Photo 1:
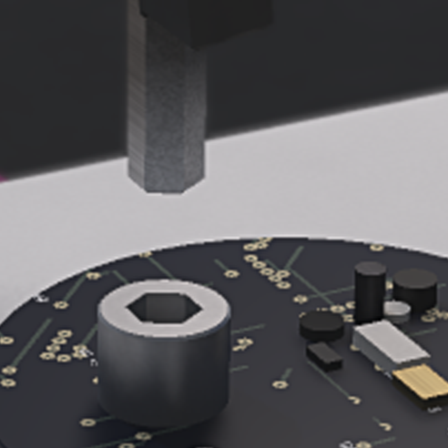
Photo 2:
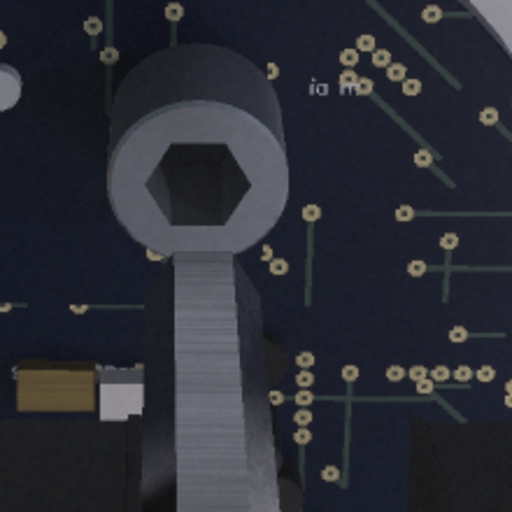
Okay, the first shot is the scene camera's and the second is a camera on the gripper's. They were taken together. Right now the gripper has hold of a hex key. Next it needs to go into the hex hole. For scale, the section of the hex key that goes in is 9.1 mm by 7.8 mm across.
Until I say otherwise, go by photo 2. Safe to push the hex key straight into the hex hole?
Yes. It's lined up and straight, so push it straight in.

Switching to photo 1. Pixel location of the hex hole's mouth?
(164,308)

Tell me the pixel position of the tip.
(165,181)

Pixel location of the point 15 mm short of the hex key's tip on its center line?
(166,62)

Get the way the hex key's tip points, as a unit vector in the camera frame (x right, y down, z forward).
[0.03, 0.87, 0.49]

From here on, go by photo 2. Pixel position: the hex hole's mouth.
(198,184)

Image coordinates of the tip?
(201,291)

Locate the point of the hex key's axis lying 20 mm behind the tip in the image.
(208,454)

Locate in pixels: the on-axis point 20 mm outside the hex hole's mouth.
(203,315)

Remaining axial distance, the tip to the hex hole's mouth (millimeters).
16.6 mm

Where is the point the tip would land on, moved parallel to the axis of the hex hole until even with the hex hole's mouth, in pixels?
(197,185)

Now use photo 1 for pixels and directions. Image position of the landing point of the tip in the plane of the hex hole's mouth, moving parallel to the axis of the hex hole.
(164,308)
